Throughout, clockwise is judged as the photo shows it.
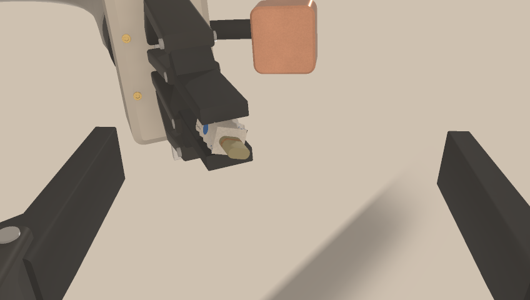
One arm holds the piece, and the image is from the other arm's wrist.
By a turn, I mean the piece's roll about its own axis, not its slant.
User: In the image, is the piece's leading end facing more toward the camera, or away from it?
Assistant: toward

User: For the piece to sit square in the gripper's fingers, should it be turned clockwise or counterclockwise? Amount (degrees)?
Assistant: counterclockwise, 19°

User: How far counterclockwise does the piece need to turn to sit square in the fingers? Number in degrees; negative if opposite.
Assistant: +19
